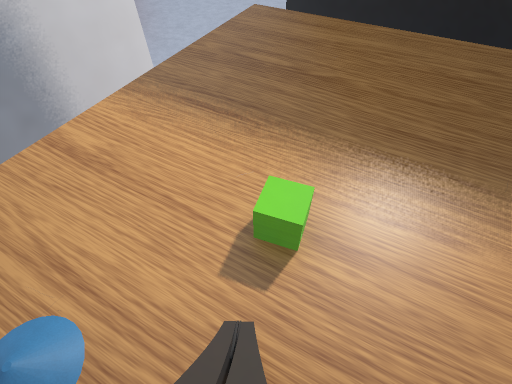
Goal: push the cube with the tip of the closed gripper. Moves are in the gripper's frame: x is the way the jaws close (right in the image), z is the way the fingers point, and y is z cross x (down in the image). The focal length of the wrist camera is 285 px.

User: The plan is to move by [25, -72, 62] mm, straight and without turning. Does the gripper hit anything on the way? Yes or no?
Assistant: Yes

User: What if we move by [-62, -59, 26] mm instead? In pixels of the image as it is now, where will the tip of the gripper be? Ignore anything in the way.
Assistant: [132, 197]
